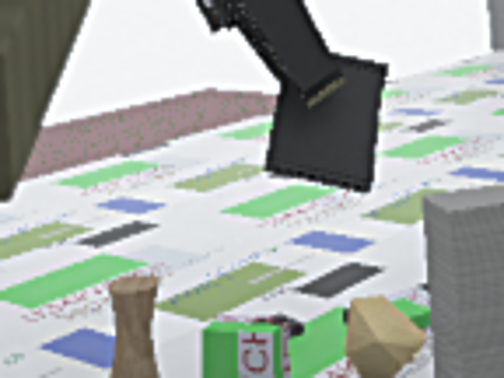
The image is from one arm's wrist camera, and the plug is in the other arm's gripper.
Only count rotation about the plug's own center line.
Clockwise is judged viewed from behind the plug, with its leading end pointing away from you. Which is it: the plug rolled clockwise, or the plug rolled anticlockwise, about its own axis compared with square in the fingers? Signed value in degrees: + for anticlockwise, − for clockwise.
23
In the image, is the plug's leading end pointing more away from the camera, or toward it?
toward
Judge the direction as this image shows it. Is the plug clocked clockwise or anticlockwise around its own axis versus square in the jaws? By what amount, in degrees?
clockwise, 23 degrees
